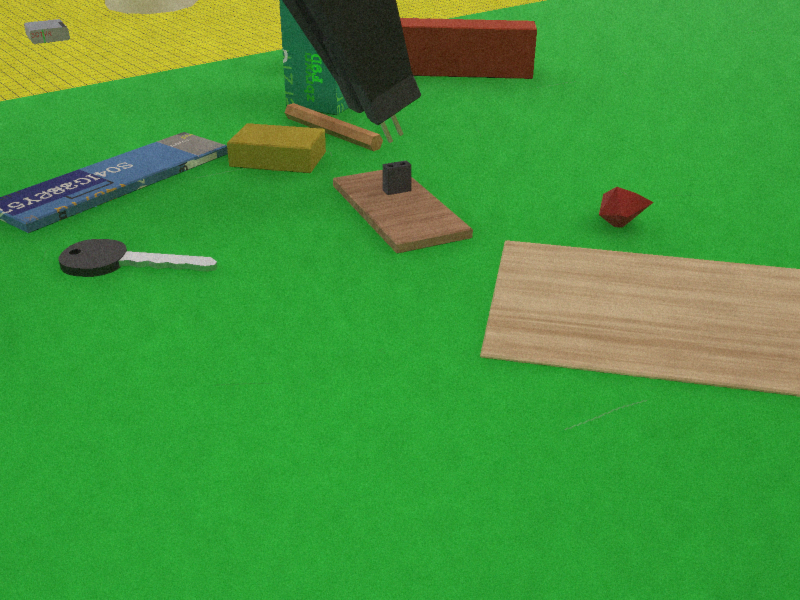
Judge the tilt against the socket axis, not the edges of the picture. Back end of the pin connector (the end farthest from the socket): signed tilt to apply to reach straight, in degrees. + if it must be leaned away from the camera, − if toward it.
8.9°

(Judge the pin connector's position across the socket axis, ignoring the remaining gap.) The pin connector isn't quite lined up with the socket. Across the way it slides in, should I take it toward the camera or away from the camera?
toward

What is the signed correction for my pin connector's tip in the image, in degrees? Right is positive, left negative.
-22.0°

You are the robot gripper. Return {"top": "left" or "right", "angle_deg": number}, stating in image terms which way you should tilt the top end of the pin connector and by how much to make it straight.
{"top": "right", "angle_deg": 22.0}

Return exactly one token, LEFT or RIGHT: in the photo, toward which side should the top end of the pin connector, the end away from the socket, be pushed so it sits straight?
RIGHT
